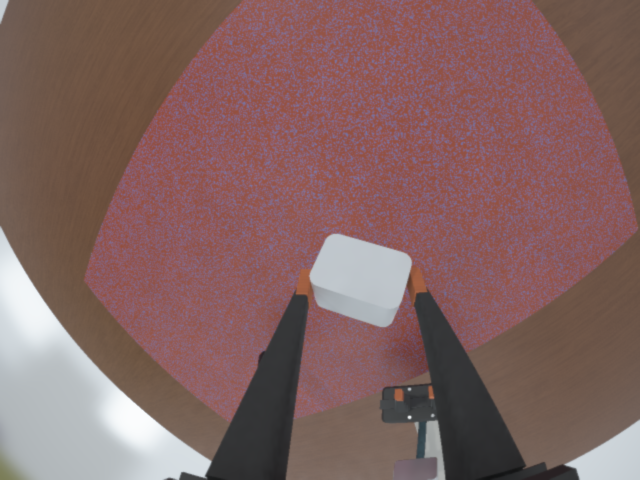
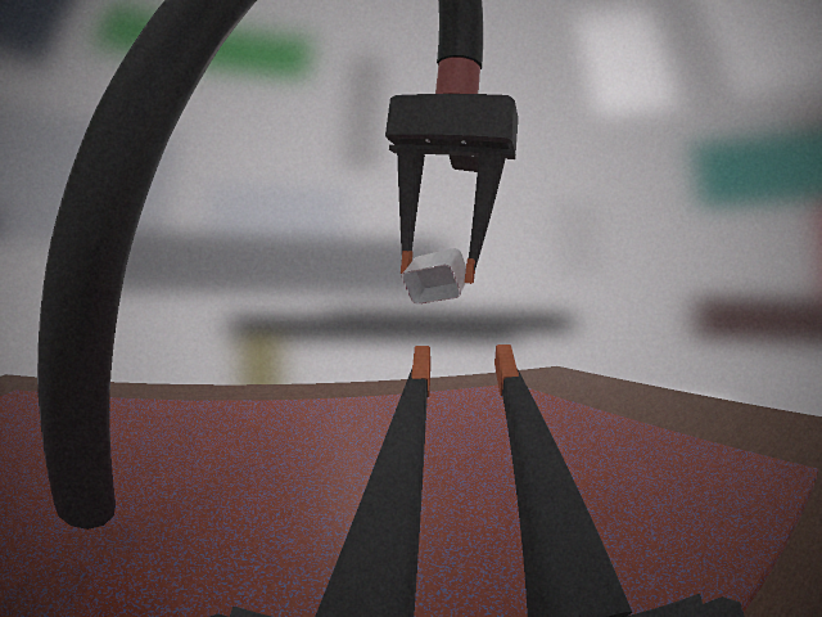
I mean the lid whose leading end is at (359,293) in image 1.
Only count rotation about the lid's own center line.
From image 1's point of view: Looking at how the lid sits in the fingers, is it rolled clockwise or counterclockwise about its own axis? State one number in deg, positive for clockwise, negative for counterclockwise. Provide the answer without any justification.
20
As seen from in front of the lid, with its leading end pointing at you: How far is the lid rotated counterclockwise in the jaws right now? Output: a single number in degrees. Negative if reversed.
20
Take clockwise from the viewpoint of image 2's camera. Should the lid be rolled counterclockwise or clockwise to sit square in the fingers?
Clockwise
